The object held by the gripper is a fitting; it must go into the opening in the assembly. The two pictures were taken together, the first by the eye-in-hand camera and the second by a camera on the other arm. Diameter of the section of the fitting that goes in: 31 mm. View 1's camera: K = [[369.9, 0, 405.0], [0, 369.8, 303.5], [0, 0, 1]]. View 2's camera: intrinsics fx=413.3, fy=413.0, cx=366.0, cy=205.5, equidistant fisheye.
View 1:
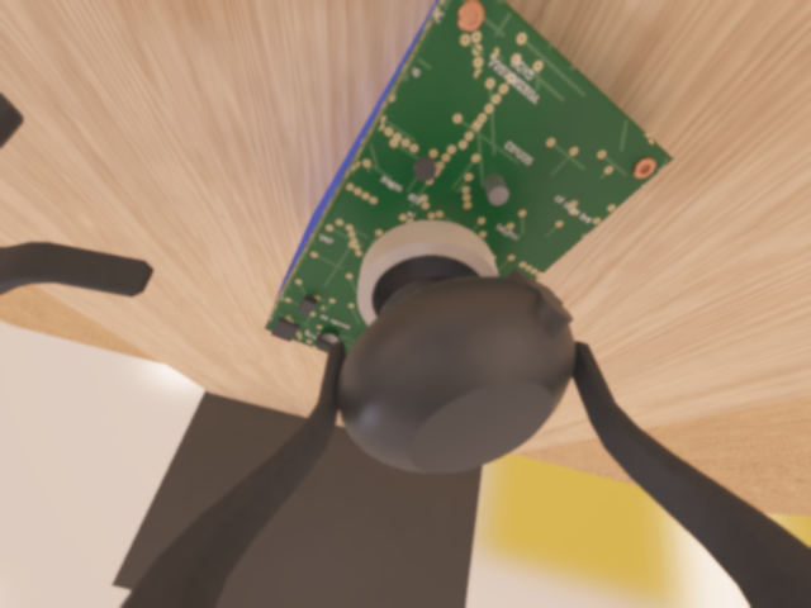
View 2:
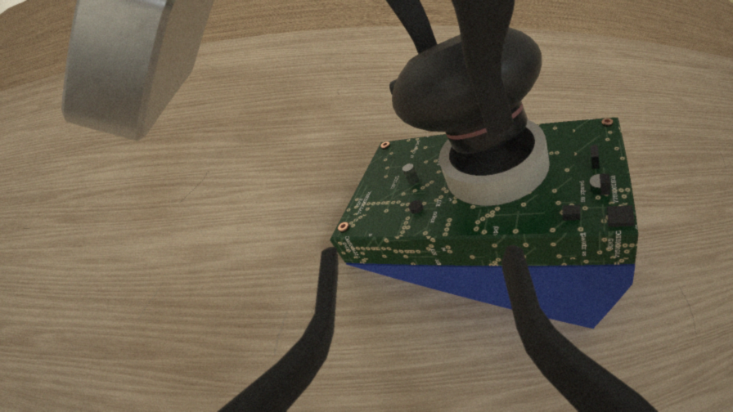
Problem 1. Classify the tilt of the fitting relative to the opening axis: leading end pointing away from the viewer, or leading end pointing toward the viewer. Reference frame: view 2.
Toward
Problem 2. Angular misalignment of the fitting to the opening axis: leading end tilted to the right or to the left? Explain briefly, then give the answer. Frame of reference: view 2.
Leading end at (490, 134)
30 mm back along its center line: (458, 61)
If it were straight, that would be at (469, 63)
The difference has a component of 10.2 px to the left
At about 2.83 px/mm, that's 10.2 / 2.83 = 3.6 mm
Its back end leans asin(3.6 / 30) = 7° that way, so its leading end points to the right
So: Right
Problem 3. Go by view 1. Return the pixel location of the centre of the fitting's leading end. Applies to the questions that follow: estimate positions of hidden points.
(427, 317)
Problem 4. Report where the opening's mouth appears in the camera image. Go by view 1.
(429, 302)
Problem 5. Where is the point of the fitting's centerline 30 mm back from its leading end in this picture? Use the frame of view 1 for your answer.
(468, 402)
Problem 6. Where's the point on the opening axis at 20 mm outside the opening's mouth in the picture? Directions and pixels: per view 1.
(431, 354)
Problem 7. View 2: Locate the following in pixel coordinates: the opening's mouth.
(491, 146)
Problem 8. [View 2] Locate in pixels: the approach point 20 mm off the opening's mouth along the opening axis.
(478, 102)
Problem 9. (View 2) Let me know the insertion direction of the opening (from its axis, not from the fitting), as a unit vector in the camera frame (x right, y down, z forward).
[0.39, 0.71, 0.59]
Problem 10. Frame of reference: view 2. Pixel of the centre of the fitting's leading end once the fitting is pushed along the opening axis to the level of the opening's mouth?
(493, 146)
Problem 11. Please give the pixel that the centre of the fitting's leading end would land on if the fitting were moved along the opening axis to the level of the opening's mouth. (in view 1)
(427, 304)
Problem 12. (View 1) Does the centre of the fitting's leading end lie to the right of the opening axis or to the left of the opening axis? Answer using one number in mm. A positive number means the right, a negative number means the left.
-0.6
